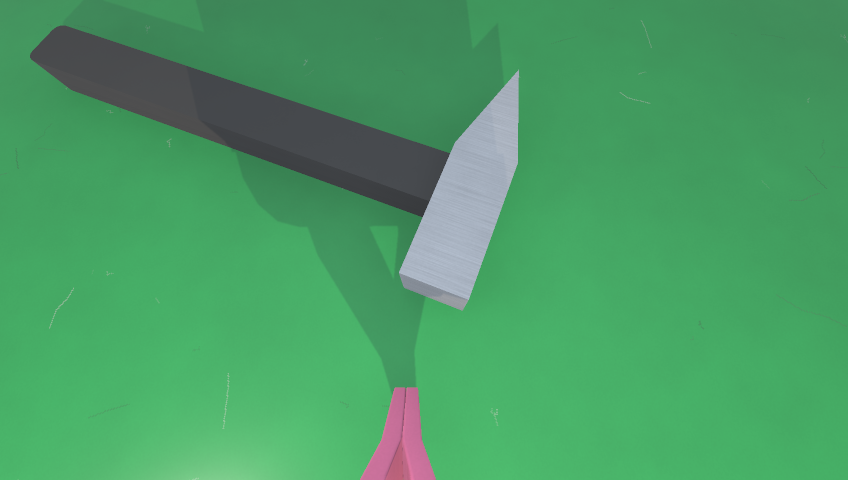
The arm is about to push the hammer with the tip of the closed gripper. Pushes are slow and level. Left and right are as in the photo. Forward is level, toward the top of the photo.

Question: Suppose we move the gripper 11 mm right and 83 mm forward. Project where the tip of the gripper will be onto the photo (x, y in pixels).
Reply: (432, 220)

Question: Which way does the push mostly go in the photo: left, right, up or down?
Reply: up

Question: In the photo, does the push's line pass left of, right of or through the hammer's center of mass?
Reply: Through it

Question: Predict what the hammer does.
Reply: It slides along with almost no turn.

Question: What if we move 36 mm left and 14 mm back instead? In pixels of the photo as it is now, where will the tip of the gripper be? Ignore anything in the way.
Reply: (316, 447)
